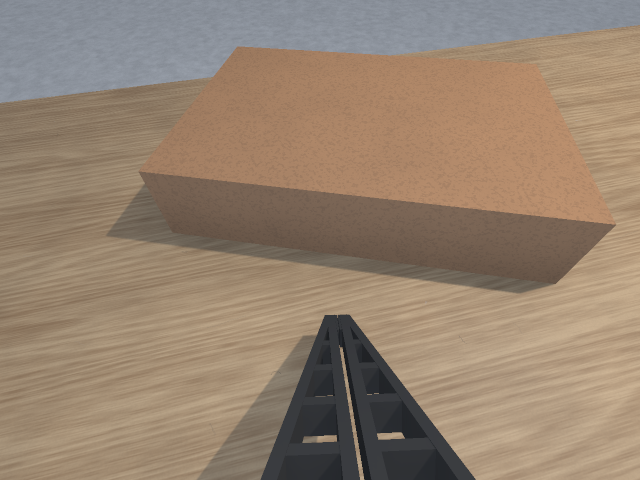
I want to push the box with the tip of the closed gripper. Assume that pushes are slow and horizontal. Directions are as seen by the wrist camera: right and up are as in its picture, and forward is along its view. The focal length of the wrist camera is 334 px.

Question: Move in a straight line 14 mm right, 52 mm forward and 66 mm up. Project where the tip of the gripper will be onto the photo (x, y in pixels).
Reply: (356, 192)

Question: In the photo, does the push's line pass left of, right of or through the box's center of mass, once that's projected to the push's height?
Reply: Through it

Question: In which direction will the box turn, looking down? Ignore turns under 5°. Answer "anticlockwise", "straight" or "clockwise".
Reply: straight

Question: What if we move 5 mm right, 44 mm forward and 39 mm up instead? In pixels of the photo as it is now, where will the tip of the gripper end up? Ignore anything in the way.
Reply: (342, 237)

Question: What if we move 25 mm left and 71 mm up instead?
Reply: (281, 164)

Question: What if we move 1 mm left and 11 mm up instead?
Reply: (334, 299)

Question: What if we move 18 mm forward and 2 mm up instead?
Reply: (335, 309)
